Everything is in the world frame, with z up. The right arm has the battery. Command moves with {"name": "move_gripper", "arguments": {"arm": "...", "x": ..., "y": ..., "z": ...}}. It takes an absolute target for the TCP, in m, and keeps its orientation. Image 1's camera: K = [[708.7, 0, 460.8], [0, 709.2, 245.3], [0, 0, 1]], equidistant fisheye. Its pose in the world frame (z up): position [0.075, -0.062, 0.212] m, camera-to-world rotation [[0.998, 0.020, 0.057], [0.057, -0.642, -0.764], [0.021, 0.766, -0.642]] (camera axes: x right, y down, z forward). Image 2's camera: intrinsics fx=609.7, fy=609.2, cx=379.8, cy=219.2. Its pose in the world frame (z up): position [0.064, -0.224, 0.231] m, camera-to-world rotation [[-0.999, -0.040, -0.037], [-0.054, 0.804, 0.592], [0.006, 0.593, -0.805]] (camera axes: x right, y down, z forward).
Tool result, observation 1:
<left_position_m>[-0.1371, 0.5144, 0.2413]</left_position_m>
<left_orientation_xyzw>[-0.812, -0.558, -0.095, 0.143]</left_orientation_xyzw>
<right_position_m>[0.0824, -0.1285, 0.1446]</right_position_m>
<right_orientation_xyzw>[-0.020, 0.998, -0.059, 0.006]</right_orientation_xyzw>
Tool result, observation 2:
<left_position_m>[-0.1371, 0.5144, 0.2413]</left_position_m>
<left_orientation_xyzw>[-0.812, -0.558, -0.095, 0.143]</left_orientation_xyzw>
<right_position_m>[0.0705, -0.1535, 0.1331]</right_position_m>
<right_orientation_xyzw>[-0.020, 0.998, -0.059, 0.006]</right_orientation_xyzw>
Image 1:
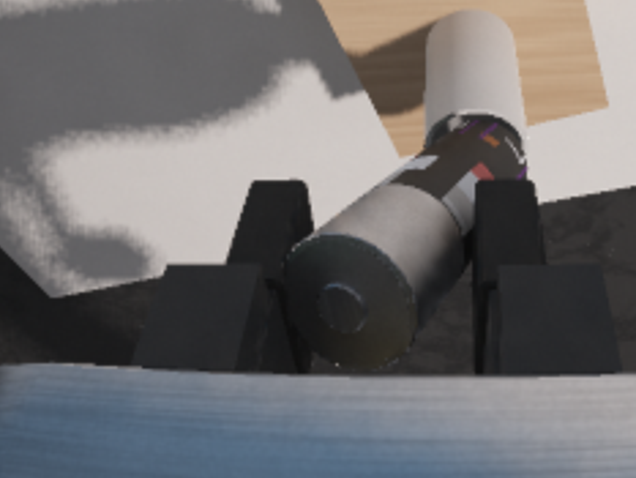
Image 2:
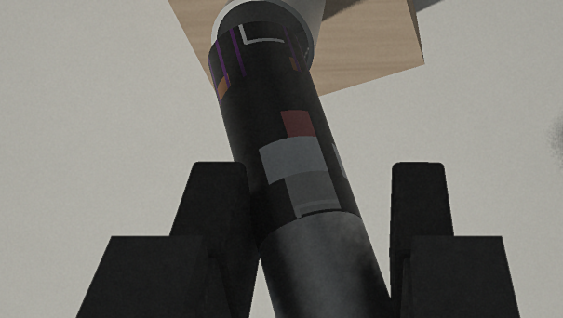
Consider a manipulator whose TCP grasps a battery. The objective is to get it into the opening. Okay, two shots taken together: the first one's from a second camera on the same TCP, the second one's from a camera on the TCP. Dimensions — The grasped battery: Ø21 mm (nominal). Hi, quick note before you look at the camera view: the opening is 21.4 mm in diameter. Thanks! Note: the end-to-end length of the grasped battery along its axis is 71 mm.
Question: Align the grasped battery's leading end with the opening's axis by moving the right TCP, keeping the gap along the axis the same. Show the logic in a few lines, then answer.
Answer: Now at [0.0705, -0.1535, 0.1331]
Move by [-0.0010, 0.0000, 0.0000]
x: 0.0705 - 0.0010 = 0.0695
y: -0.1535 + 0.0000 = -0.1535
z: 0.1331 + 0.0000 = 0.1331
So: {"name": "move_gripper", "arguments": {"arm": "right", "x": 0.0695, "y": -0.1535, "z": 0.1331}}
